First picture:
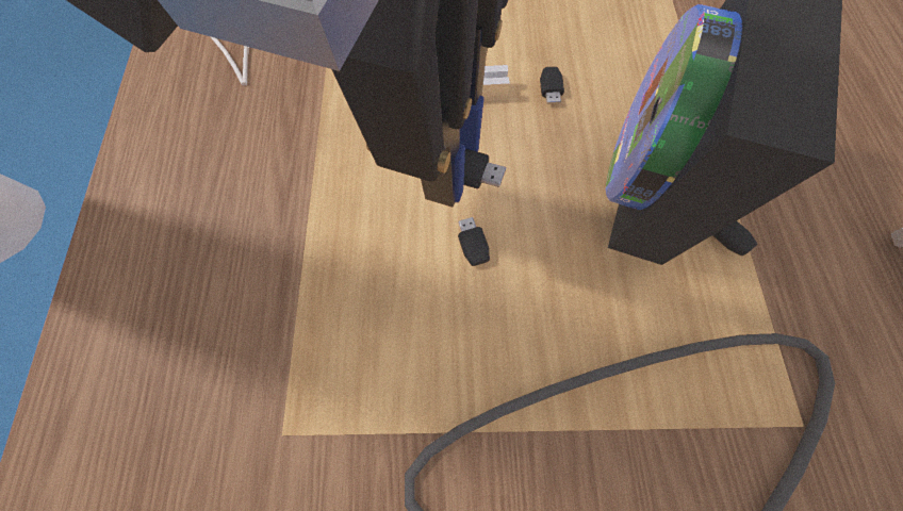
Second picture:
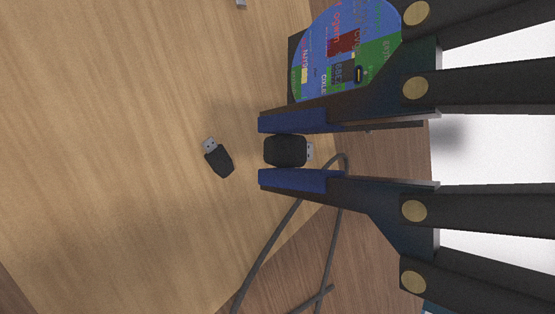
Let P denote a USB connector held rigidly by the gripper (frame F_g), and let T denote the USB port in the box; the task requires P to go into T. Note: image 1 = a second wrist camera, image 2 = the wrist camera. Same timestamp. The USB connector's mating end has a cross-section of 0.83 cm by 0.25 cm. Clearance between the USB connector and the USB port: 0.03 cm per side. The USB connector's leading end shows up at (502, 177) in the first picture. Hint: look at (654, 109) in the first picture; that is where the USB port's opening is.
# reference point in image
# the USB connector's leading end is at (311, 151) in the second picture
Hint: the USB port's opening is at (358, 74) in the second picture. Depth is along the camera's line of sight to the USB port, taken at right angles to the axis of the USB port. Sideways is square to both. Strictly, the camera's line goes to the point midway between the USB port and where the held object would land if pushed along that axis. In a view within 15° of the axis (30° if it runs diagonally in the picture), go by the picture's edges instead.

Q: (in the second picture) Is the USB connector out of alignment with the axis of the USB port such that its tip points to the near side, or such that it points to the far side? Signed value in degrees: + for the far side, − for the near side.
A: -2

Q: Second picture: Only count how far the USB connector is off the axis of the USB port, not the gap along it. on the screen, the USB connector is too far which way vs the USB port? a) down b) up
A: a

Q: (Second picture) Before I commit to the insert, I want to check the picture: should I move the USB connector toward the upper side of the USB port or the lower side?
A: Move it toward the upper side in the picture.

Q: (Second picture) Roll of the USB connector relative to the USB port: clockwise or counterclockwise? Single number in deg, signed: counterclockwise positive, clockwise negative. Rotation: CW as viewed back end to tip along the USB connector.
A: 0
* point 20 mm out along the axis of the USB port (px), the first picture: (600, 96)
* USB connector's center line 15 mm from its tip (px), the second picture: (287, 150)
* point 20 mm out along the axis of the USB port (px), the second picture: (341, 64)
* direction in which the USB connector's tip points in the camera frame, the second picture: [0.72, 0.00, 0.69]
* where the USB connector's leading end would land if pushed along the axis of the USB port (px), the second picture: (355, 153)
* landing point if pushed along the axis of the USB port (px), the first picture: (628, 215)

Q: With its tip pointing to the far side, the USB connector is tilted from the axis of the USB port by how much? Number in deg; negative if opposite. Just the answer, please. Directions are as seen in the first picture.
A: -2
